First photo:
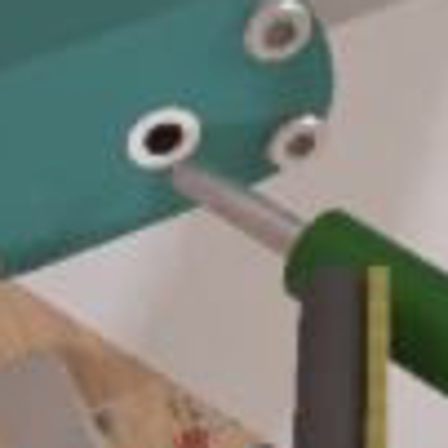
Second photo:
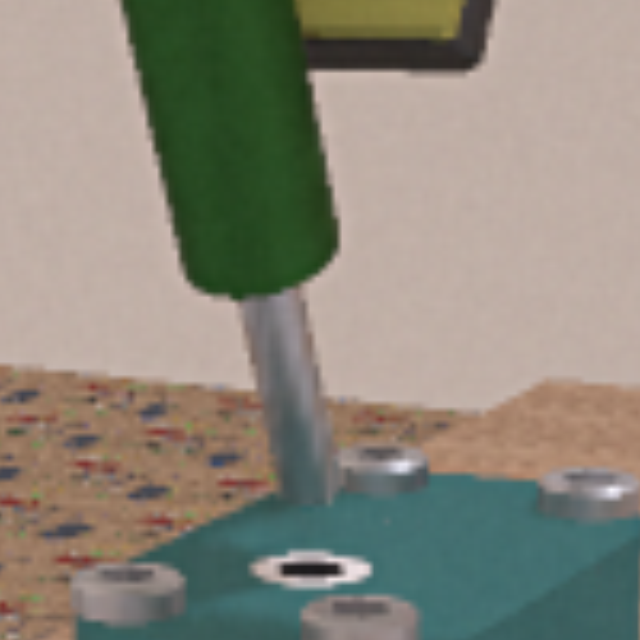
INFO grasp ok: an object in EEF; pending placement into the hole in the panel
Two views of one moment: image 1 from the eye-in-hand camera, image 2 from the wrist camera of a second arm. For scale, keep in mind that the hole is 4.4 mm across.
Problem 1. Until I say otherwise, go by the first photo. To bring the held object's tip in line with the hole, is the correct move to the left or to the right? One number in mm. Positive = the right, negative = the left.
-0.2
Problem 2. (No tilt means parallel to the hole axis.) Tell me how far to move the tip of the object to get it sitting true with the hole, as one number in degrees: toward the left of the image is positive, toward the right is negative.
-25°
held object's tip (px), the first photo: (181, 169)
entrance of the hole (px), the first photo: (163, 138)
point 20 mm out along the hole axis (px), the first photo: (233, 276)
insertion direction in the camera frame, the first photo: [-0.41, -0.71, 0.57]
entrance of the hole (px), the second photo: (311, 570)
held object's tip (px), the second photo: (312, 493)
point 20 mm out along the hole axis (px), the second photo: (319, 252)
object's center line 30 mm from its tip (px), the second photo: (223, 73)
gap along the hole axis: 5.0 mm
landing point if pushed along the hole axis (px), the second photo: (310, 570)
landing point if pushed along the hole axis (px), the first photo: (165, 137)
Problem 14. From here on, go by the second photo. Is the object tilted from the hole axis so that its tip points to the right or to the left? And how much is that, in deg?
right, 11°
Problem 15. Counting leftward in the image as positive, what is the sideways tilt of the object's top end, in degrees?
11°
